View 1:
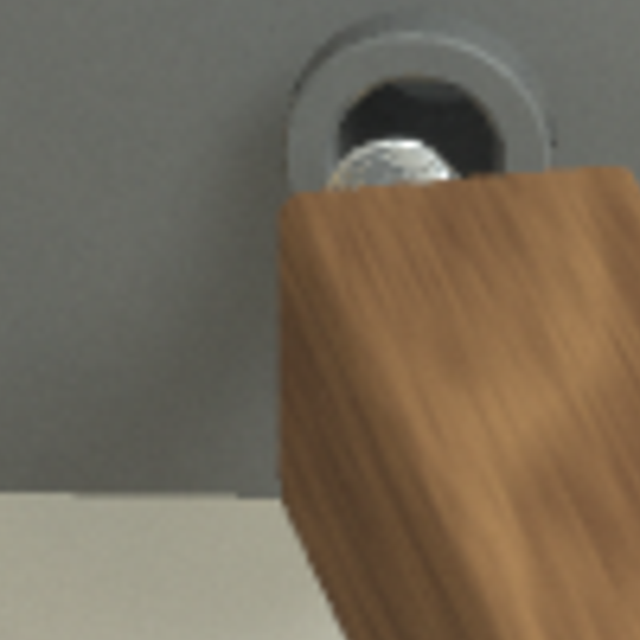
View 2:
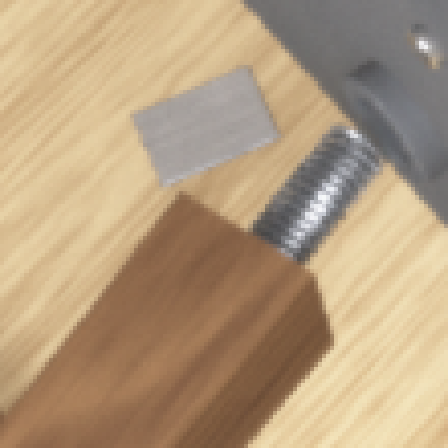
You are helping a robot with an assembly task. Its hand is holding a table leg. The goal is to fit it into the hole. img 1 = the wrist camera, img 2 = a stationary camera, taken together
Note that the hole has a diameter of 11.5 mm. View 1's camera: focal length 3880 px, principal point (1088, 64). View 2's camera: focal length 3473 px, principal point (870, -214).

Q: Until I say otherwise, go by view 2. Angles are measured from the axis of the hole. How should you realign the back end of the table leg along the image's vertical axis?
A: Tilt it up
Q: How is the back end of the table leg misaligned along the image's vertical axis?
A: Tilted down
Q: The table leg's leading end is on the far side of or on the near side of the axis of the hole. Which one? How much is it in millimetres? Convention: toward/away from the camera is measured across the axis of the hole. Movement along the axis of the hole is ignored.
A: Far side, 2 mm
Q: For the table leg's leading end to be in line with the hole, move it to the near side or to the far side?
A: Near side
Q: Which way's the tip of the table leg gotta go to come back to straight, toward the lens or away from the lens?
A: Toward
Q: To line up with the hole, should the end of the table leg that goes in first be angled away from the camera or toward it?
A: toward
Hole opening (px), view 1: (415, 157)
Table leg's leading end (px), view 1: (388, 199)
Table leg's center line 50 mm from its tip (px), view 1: (558, 542)
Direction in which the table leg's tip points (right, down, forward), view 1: [-0.36, -0.38, 0.85]
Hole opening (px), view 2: (383, 133)
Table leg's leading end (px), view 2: (358, 146)
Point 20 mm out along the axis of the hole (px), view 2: (267, 218)
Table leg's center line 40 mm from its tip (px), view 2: (178, 366)
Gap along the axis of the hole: 3 mm
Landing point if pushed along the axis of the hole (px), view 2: (378, 131)
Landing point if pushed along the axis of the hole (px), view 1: (392, 179)
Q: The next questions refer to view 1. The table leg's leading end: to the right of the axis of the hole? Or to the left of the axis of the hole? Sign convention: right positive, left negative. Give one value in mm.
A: -1
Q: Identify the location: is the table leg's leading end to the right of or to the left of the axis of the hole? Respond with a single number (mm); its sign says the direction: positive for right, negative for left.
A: -1
